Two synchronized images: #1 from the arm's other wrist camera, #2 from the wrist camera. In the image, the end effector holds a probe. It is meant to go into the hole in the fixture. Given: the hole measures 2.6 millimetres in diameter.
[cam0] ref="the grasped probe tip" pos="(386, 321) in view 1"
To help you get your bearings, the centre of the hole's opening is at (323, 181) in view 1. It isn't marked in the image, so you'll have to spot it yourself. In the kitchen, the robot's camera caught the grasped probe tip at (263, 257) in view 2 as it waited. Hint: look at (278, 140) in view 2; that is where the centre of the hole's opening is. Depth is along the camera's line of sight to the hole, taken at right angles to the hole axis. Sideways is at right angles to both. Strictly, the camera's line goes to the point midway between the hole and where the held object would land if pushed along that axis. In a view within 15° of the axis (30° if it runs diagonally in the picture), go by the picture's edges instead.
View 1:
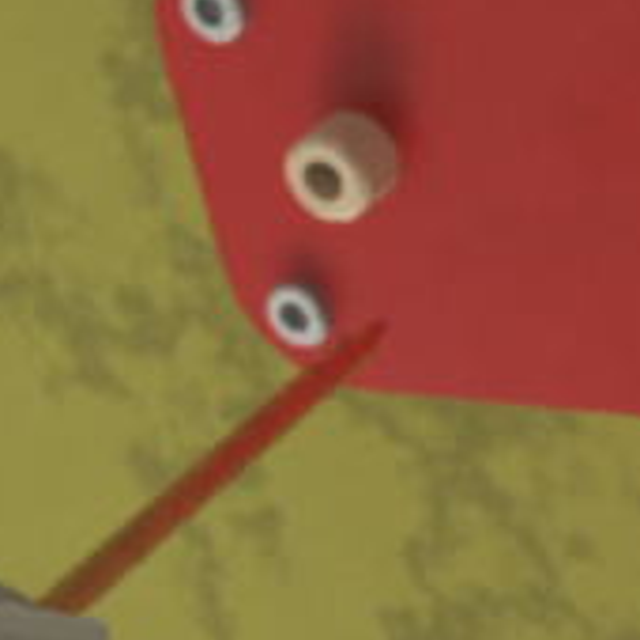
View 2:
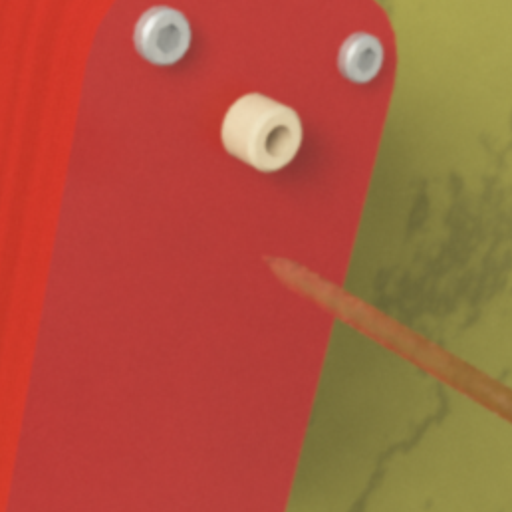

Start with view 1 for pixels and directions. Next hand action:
Shift the probe 8.0 mm up in the image and 2.9 mm away from the camera. Then slide it straight in.
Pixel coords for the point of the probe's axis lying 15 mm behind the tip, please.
(228, 459)
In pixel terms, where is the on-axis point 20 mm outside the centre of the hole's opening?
(114, 345)
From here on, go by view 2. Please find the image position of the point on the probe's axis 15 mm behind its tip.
(405, 342)
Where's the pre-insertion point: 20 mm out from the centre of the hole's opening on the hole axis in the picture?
(462, 234)
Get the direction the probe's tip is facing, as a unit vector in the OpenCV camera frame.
[-0.71, -0.39, 0.58]
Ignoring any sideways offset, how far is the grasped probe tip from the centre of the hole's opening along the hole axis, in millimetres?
6.7 mm
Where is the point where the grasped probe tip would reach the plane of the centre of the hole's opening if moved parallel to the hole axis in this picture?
(209, 224)
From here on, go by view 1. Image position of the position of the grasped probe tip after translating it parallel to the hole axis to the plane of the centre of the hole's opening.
(450, 265)
